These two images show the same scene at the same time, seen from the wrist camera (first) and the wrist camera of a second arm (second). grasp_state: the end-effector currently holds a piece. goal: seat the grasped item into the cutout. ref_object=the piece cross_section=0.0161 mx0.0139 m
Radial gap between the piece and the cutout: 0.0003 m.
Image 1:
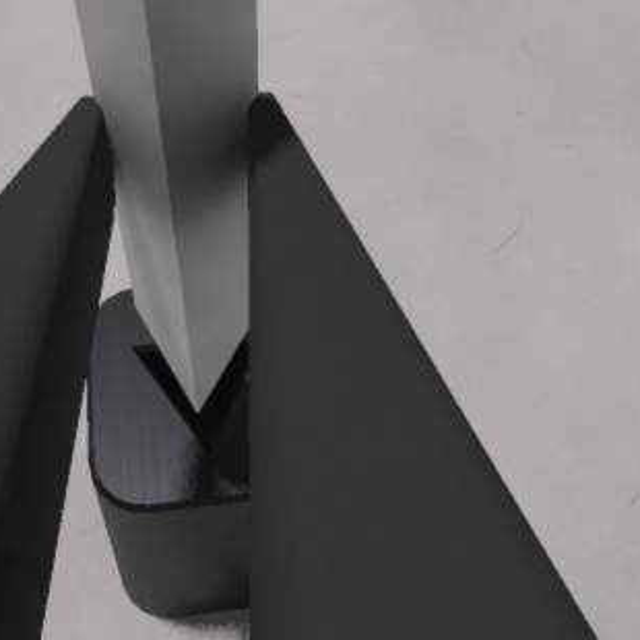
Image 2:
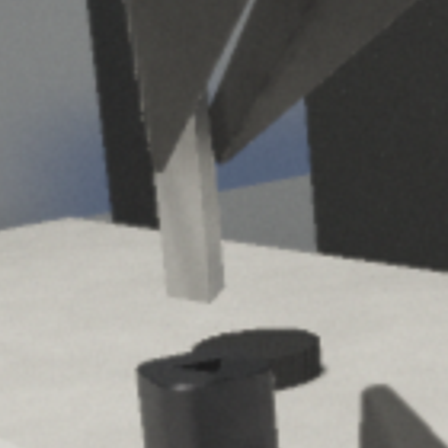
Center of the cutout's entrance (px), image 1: (202,376)
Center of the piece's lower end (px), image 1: (198,340)
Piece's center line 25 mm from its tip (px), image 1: (187,245)
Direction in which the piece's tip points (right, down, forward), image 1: [0.00, 0.62, 0.79]
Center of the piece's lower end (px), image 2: (200,295)
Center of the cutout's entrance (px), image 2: (201,364)
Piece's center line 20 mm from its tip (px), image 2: (194,220)
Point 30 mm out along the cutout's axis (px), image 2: (190,253)
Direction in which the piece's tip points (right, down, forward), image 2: [0.09, 0.96, 0.27]
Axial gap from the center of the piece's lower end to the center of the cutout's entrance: 0.0195 m
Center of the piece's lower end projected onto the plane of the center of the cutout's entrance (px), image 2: (208,367)
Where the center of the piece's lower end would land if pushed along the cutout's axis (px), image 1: (205,406)
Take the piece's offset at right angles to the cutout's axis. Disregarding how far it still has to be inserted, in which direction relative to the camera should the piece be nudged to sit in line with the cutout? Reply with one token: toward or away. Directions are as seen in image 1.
away
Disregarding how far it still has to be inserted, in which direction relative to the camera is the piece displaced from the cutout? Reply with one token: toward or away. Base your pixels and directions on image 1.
toward
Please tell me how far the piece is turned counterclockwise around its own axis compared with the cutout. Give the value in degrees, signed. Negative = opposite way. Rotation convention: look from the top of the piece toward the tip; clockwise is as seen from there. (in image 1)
-5.5
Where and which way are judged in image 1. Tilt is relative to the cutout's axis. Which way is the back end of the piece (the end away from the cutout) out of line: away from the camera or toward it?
Toward it
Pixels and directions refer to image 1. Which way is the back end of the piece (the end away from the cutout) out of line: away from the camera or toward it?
Toward it
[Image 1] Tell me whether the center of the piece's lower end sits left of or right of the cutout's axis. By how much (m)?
0.0000 m
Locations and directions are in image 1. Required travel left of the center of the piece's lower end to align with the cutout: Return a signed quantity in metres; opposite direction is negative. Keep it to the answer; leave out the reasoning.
0.0000
